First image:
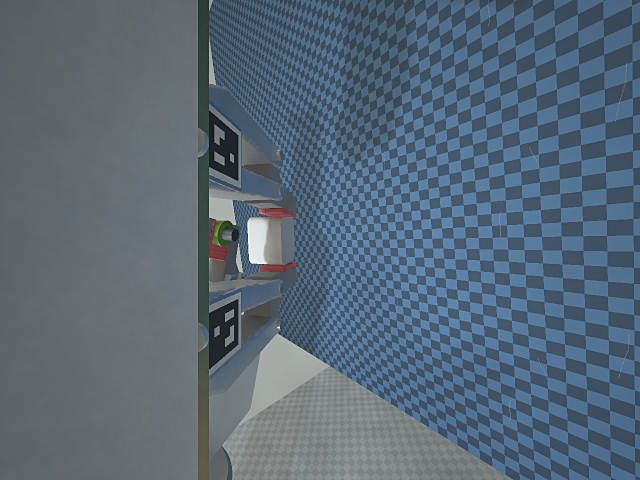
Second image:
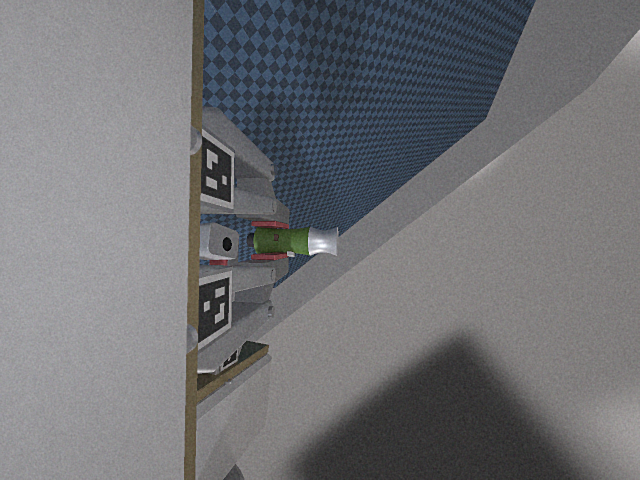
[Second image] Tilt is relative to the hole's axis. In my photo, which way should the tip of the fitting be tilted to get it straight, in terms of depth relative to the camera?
Away from the camera

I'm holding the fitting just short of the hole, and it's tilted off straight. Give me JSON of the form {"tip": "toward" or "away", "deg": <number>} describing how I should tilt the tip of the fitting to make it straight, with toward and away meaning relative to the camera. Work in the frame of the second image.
{"tip": "away", "deg": 7.5}

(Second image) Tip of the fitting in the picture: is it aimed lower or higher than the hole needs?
higher

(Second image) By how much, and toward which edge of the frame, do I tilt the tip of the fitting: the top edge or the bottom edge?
4.3° toward the bottom edge

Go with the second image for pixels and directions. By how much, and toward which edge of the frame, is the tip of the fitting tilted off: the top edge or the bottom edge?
4.3° toward the top edge

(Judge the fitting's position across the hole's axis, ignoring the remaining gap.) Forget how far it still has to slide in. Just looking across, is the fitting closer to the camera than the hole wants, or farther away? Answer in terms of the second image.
farther away

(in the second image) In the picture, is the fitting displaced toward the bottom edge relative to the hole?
No
